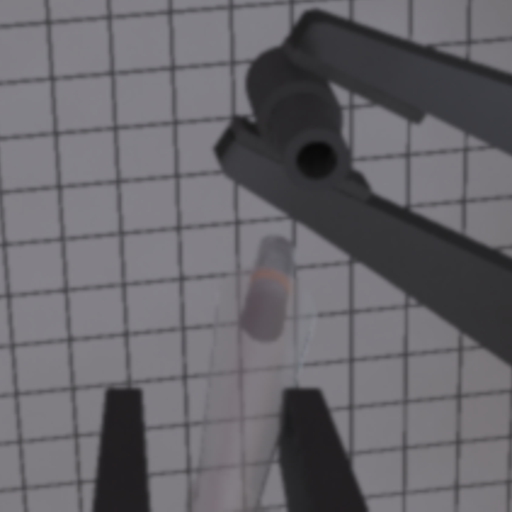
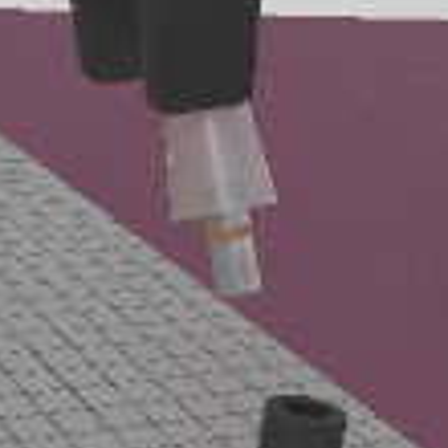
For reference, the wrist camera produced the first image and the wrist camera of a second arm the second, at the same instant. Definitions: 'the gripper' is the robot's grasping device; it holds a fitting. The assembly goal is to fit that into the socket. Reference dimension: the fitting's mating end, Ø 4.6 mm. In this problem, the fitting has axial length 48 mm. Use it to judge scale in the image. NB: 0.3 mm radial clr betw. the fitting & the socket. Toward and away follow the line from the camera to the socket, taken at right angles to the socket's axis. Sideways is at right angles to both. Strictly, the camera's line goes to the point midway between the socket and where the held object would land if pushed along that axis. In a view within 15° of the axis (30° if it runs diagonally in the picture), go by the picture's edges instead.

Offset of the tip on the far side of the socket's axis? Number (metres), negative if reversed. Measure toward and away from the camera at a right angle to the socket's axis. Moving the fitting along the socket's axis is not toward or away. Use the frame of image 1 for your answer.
0.0034

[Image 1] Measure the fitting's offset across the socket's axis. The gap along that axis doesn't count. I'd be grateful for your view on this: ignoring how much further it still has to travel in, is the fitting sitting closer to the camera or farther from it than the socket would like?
farther

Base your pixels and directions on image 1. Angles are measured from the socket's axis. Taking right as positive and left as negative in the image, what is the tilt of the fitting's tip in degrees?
21°

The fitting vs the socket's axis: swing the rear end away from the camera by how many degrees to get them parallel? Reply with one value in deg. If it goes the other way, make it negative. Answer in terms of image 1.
-6

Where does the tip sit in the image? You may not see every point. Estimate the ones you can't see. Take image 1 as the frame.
[277, 249]

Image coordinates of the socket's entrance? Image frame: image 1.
[316, 160]

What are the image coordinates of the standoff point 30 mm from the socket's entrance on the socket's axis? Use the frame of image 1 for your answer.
[377, 305]

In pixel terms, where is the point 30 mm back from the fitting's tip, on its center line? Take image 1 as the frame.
[231, 476]

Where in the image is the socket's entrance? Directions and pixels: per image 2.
[306, 409]

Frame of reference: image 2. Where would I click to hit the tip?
[240, 293]

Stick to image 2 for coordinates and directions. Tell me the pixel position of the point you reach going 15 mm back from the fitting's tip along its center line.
[213, 150]

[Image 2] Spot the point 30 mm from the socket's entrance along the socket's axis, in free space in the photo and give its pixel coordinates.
[352, 120]

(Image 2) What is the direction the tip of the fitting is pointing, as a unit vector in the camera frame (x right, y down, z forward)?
[0.19, 0.98, -0.12]

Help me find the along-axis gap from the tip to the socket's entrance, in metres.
0.0100 m

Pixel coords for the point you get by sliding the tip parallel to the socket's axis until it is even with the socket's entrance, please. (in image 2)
[225, 387]

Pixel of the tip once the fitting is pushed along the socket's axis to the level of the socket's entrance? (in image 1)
[263, 205]

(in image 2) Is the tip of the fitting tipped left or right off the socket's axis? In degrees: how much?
Right, 20 degrees

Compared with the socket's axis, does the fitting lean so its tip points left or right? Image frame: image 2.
Right
